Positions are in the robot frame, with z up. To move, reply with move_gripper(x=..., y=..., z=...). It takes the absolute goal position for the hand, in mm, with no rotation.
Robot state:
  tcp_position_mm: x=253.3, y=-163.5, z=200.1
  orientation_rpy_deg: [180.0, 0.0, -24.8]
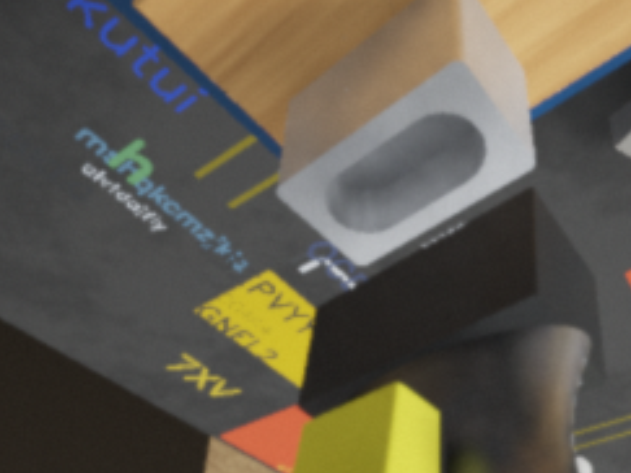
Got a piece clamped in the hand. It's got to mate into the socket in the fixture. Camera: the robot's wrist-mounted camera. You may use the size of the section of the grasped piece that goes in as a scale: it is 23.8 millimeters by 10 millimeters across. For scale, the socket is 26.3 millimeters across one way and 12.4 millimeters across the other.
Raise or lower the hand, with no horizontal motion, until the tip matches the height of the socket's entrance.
move_gripper(x=253.3, y=-163.5, z=191.9)
